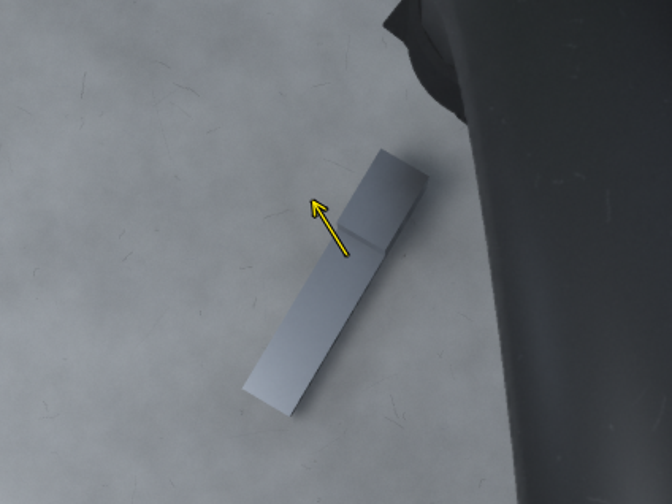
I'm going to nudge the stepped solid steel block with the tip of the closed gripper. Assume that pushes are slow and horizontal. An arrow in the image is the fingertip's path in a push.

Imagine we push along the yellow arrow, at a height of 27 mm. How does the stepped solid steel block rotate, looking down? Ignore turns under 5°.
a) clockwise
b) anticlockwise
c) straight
c
